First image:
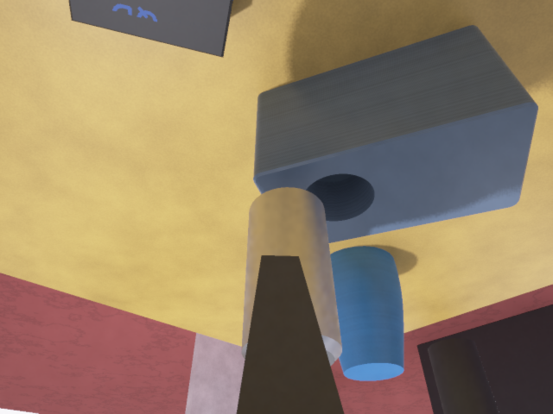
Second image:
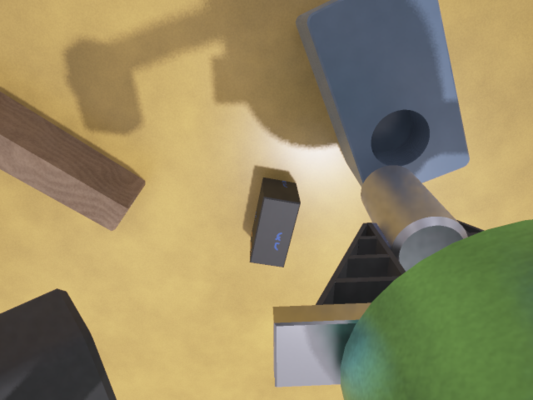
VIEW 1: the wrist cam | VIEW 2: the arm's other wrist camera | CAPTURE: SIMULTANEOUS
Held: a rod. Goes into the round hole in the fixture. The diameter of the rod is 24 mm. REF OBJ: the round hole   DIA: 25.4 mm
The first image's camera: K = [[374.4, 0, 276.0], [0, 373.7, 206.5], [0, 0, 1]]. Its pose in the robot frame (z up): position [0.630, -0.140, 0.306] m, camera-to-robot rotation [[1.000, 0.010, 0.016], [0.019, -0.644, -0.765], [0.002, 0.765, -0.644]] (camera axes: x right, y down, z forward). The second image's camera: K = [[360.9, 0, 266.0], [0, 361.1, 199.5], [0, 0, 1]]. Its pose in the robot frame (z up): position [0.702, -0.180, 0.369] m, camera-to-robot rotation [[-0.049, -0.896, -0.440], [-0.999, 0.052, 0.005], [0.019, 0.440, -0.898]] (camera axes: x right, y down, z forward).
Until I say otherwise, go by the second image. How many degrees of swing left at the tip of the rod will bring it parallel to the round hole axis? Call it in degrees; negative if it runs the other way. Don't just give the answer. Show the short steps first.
Tip at (387, 189)
30 mm back along its center line: (411, 224)
If it were straight, that would be at (414, 224)
The difference has a component of 3.0 px left
At about 2.79 px/mm, that's 3.0 / 2.79 = 1.1 mm
Its tail end leans asin(1.1 / 30) = 2° that way, so its tip points right
Final answer: +2

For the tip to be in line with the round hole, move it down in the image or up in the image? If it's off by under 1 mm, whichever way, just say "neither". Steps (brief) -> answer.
Tip at (387, 189), round hole at (400, 139)
Gap along the axis ≈ 10.8 mm
Pushed straight in, it lands at (380, 179)
Its miss has a component of 41.1 px down in the image
Scale that way ≈ 2.15 px/mm
Offset = 41.1 / 2.15 = 19.1 mm
Final answer: up

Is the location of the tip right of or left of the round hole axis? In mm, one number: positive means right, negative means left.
-6.1
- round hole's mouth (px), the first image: (338, 199)
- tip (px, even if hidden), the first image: (286, 209)
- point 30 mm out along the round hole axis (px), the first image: (348, 273)
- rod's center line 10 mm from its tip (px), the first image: (287, 233)
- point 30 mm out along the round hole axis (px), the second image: (429, 163)
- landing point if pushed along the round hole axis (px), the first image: (286, 184)
